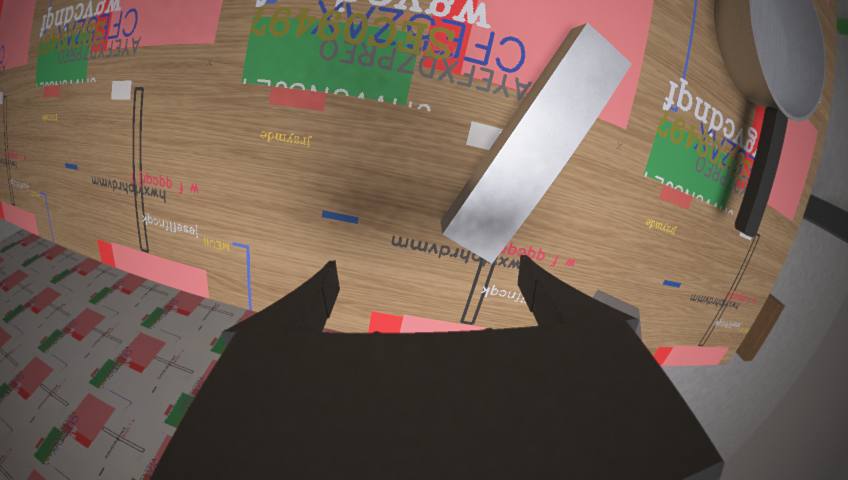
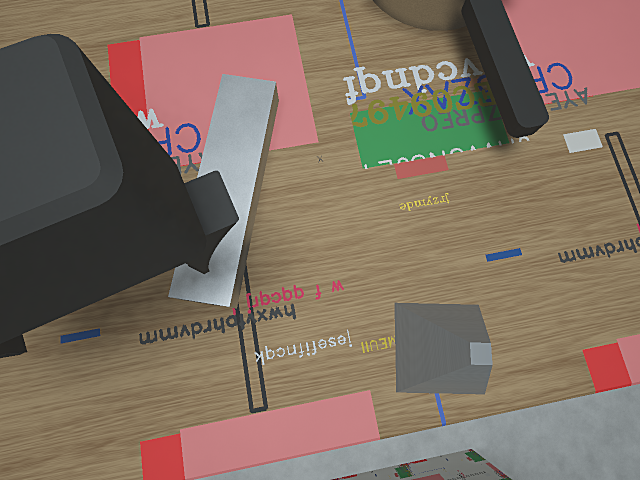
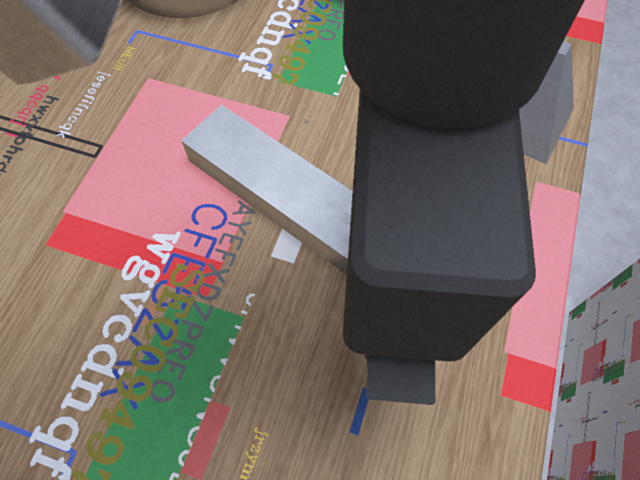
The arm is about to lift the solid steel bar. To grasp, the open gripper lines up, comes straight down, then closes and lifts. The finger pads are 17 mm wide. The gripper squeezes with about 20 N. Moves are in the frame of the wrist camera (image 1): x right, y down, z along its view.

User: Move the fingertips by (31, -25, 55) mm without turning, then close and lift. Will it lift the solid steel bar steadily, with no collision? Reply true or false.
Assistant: false

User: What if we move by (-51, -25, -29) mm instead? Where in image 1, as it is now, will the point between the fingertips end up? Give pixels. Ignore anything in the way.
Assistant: (308, 220)

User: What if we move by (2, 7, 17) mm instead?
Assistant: (431, 281)

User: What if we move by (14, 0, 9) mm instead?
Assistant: (455, 271)

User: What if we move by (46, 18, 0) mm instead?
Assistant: (518, 306)

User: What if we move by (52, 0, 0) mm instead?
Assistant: (529, 272)

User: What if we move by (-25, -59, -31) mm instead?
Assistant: (370, 138)

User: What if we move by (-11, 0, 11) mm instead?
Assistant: (407, 271)

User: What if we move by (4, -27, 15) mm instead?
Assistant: (436, 219)
